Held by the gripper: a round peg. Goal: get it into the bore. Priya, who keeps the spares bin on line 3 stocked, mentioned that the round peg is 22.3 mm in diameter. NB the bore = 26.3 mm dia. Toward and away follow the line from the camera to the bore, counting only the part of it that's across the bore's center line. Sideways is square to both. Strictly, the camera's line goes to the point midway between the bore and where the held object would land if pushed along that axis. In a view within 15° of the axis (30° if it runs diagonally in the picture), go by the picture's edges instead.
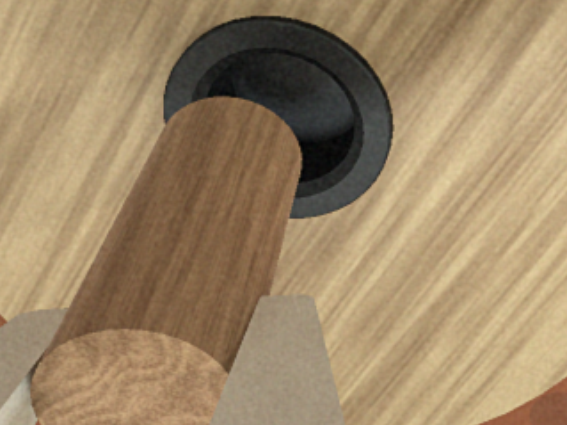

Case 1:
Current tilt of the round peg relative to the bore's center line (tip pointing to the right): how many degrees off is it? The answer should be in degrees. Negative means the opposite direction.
-5.7

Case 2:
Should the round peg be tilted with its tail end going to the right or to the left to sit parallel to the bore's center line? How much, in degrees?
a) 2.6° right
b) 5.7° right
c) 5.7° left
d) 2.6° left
c

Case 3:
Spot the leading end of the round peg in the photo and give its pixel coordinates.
(230, 157)

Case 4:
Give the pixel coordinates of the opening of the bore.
(277, 126)

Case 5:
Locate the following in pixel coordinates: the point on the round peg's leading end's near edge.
(259, 105)

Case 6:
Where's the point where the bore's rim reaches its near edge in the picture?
(310, 69)

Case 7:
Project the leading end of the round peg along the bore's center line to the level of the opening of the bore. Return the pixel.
(255, 116)

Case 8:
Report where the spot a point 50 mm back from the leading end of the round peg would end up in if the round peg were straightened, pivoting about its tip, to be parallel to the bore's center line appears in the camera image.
(91, 391)
